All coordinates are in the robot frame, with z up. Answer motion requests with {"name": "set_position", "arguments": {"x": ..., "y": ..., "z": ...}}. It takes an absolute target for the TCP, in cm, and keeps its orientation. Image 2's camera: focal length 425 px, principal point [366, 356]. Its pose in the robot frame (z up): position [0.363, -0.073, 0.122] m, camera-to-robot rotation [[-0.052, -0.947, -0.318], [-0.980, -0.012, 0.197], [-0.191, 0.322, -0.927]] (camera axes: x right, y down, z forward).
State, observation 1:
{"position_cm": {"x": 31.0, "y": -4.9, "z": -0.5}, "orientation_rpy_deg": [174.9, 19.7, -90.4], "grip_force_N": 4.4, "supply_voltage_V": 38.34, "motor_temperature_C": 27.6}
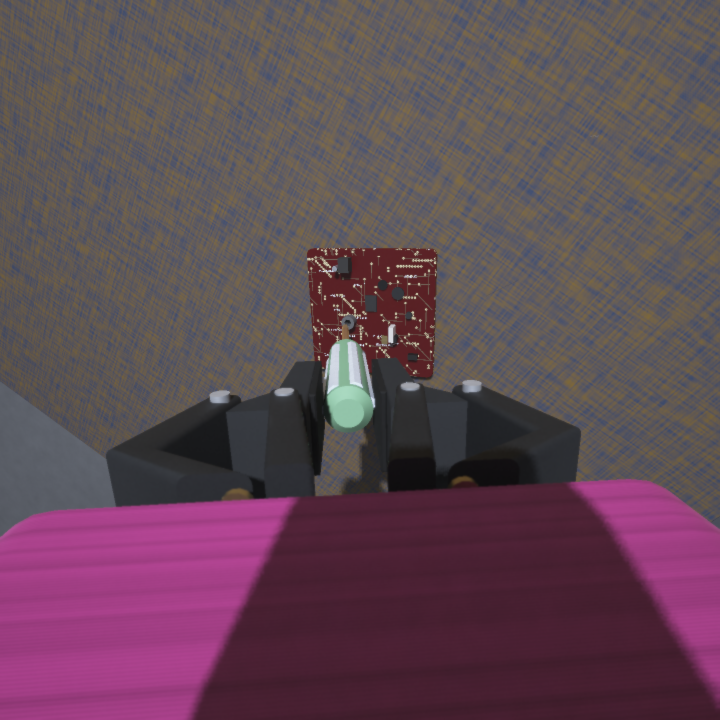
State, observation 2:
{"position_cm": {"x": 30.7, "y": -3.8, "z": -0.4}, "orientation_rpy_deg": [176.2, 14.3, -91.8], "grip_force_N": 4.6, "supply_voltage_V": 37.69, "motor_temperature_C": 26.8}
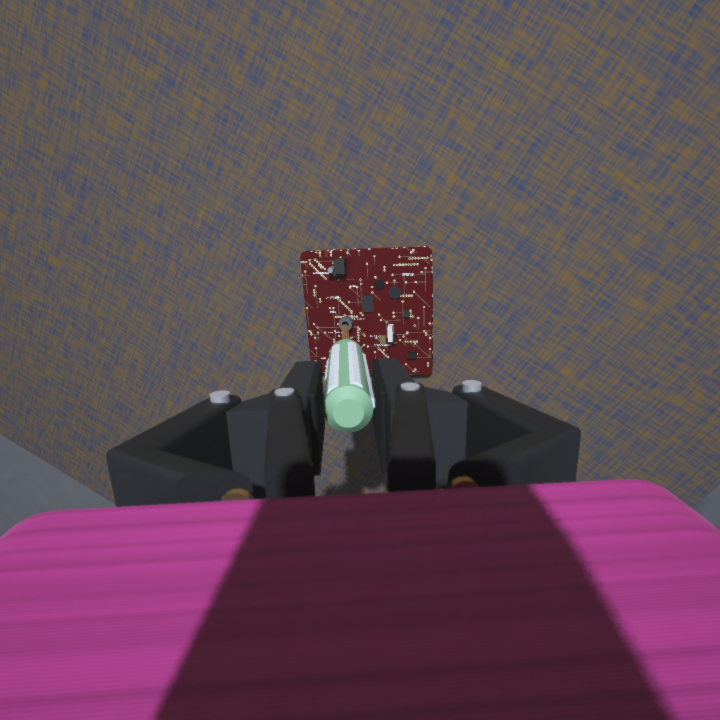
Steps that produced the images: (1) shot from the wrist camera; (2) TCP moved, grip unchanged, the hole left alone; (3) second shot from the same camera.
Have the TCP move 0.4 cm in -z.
{"name": "set_position", "arguments": {"x": 30.7, "y": -3.8, "z": -0.8}}
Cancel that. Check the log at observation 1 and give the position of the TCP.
{"x": 31.0, "y": -4.9, "z": -0.5}
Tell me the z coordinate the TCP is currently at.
-0.4
